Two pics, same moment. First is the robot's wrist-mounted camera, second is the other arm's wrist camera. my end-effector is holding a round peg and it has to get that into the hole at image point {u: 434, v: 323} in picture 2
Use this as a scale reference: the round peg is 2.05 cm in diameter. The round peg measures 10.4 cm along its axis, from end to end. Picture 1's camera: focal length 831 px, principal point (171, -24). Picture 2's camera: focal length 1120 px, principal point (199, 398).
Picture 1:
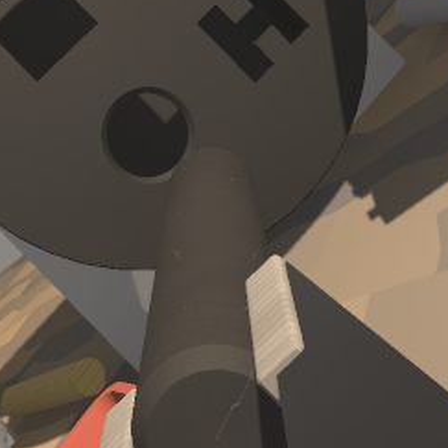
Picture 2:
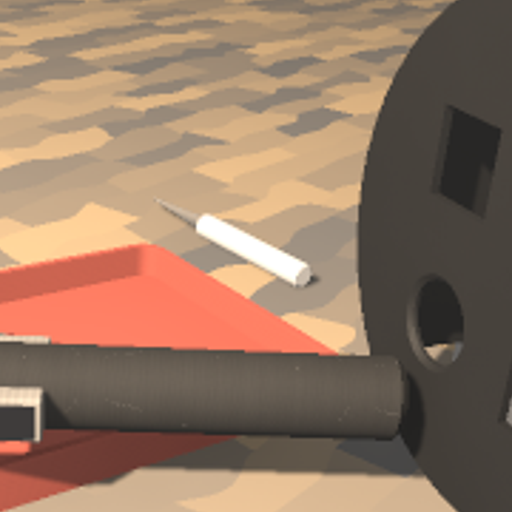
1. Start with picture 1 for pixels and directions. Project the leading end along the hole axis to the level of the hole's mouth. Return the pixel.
(205, 187)
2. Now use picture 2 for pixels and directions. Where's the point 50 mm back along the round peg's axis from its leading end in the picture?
(194, 391)
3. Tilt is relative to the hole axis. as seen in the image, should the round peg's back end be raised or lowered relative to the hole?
it should be lowered.
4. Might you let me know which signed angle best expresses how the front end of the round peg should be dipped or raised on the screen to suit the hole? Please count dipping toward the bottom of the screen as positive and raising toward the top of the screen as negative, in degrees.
-10°
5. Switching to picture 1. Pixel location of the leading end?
(211, 187)
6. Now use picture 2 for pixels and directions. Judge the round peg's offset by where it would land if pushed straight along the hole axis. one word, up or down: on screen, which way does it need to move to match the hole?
up
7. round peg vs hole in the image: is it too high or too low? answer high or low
low
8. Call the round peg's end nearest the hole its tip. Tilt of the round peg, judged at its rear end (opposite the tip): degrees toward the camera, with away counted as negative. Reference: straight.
-17°
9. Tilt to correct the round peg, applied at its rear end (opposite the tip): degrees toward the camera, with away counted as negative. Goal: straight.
17°
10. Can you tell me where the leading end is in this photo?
(399, 398)
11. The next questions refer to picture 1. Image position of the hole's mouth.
(148, 134)
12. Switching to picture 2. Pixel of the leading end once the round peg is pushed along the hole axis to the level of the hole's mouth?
(422, 395)
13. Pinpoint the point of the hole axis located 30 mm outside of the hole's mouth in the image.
(323, 337)
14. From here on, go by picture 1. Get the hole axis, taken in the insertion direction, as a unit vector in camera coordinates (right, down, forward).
[-0.20, 0.22, 0.95]
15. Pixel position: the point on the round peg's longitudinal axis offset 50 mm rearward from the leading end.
(213, 265)
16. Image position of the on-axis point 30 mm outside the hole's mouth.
(173, 129)
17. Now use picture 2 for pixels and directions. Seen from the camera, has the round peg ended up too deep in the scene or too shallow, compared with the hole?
Too deep
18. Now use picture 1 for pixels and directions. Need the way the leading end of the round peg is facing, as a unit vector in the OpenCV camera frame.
[0.04, -0.03, 1.00]
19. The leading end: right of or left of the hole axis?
Right
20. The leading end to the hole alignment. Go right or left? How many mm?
Left, 14 mm
